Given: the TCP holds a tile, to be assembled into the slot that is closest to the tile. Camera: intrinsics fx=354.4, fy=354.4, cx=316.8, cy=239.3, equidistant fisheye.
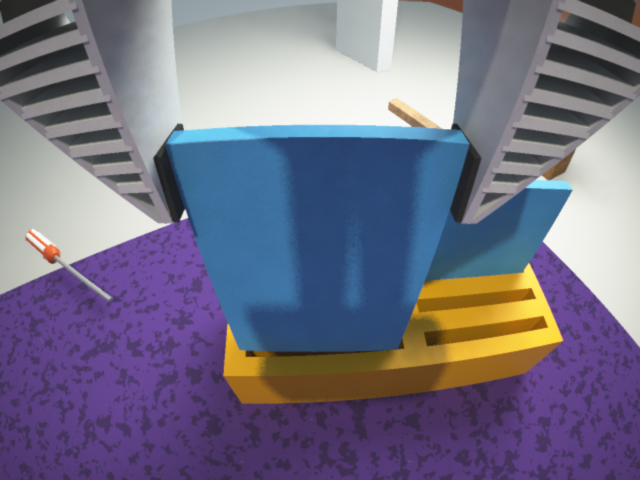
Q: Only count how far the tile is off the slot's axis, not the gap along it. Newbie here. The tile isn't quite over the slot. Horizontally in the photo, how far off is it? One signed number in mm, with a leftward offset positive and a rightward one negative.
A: +2.9 mm
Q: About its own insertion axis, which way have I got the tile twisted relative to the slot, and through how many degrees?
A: Clockwise, through 3 degrees.
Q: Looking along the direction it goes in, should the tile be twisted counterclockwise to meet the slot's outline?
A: Yes.
